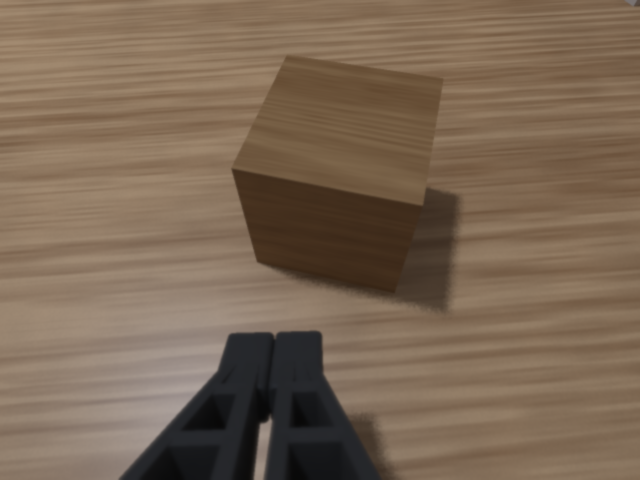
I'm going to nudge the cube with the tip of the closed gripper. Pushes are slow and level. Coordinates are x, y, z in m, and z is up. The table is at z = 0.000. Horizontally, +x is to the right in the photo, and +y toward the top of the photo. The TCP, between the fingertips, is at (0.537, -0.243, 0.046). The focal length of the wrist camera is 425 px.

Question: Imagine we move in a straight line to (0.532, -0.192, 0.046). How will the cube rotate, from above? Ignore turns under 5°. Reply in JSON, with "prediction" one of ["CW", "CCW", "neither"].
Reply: {"prediction": "CW"}
